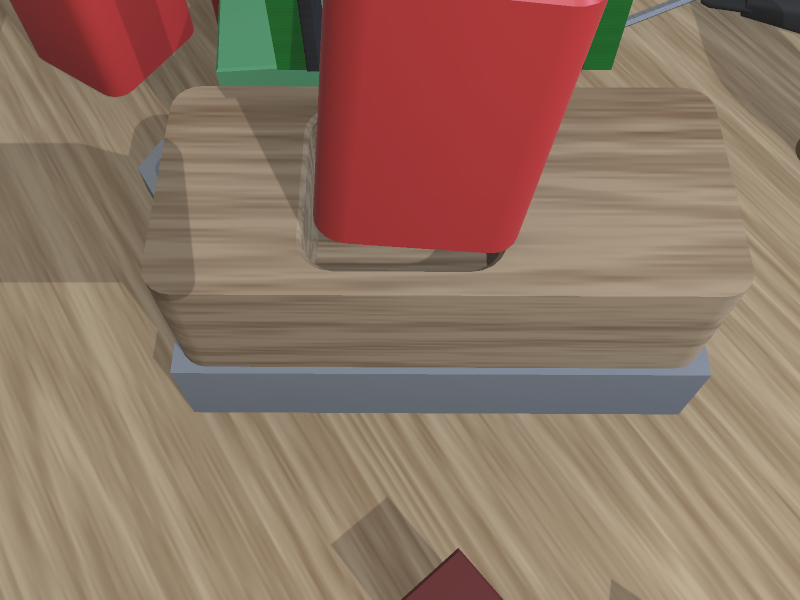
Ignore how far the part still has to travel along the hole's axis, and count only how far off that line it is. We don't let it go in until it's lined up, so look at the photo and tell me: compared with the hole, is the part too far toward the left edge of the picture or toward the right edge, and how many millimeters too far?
Toward the right edge, 2.5 mm
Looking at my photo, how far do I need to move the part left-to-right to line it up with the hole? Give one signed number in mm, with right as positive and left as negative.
-2.5 mm
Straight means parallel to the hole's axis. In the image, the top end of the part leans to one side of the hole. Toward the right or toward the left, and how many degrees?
Toward the right, 7°
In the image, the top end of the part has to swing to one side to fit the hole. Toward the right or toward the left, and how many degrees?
Toward the left, 7°
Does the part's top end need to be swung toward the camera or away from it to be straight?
The top end needs to be swung toward the camera.
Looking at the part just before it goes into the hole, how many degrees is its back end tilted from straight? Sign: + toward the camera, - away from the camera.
-5°
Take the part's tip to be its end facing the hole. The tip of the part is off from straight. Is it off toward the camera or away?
toward
